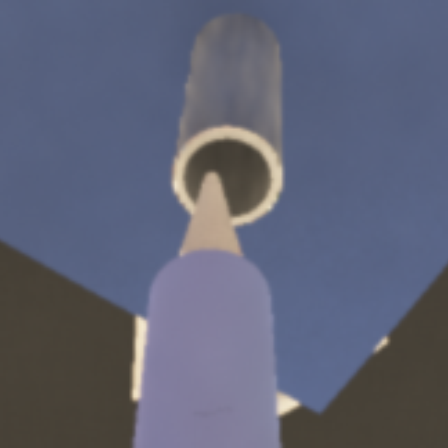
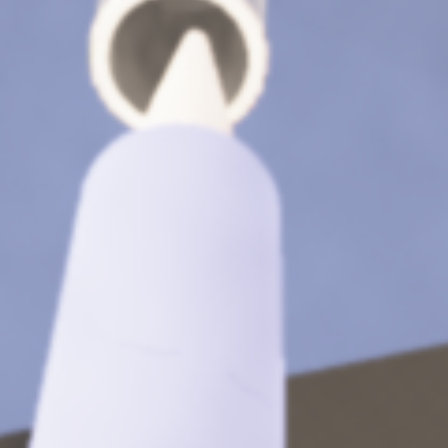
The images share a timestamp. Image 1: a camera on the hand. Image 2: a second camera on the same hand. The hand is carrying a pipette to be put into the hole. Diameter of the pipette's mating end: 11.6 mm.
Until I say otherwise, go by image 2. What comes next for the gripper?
Swing the pipette's rear end 2° to the near side, pivoting on its tip. Shift the pipette 1.6 mm left and 1.9 mm to the far side. Then push it straight in.
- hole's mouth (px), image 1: (227, 178)
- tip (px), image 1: (211, 178)
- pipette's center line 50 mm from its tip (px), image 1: (208, 355)
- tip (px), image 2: (195, 42)
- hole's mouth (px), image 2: (178, 58)
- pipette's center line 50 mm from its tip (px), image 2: (172, 291)
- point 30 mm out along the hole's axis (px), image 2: (168, 179)
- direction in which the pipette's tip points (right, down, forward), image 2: [0.11, -0.26, 0.96]
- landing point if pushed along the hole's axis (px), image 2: (195, 41)
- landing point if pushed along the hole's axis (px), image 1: (211, 178)
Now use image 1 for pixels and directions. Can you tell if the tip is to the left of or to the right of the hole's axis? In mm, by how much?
left, 2.5 mm
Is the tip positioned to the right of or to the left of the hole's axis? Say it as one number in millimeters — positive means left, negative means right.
2.5
